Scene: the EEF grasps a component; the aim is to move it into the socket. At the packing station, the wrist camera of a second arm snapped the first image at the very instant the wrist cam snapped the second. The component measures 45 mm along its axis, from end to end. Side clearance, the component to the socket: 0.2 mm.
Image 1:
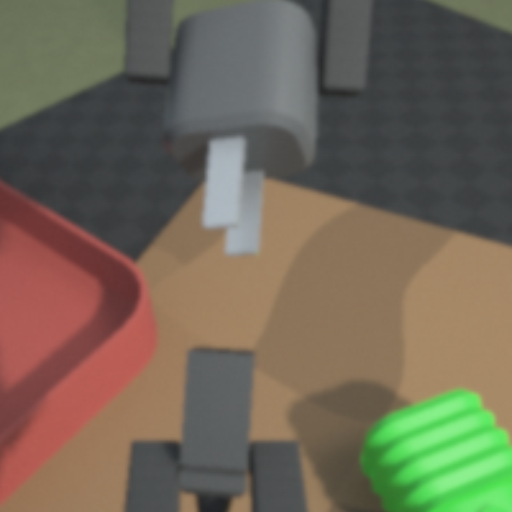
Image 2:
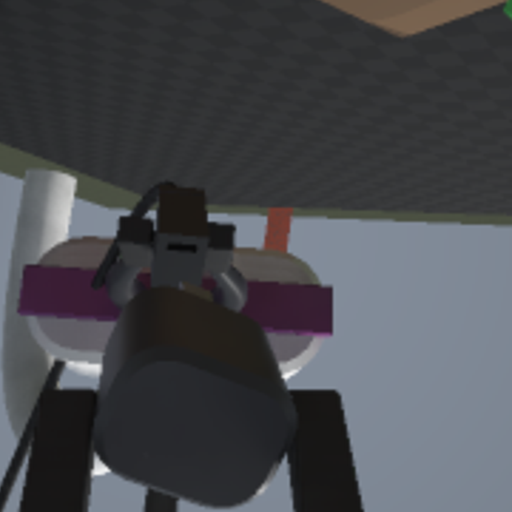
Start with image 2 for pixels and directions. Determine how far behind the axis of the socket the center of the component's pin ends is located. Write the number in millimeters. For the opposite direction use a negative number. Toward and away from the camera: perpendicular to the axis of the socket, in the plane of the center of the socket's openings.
-2.9
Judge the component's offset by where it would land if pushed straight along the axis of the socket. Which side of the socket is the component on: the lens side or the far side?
the lens side
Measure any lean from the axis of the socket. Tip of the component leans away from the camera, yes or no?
Yes
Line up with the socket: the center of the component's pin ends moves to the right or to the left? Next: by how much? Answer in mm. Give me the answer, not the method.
Left, 0.6 mm
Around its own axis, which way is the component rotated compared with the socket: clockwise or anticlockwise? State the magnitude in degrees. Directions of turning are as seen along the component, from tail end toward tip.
Clockwise, 17°
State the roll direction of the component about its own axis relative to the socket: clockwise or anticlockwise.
Clockwise
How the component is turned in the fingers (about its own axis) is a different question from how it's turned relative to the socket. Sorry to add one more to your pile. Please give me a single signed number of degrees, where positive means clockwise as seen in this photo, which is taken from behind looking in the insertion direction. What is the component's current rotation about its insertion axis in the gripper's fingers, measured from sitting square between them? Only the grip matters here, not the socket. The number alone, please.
23
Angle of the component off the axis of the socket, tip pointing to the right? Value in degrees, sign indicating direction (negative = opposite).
-2
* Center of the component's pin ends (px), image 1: (231, 241)
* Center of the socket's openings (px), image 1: (223, 350)
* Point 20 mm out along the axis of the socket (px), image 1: (230, 240)
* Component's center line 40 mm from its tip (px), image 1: (245, 60)
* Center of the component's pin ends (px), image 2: (181, 315)
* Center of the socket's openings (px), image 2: (178, 270)
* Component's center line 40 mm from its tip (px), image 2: (194, 417)
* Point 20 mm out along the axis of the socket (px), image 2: (179, 326)
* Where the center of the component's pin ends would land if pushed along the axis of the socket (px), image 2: (180, 260)
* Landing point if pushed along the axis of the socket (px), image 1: (224, 349)
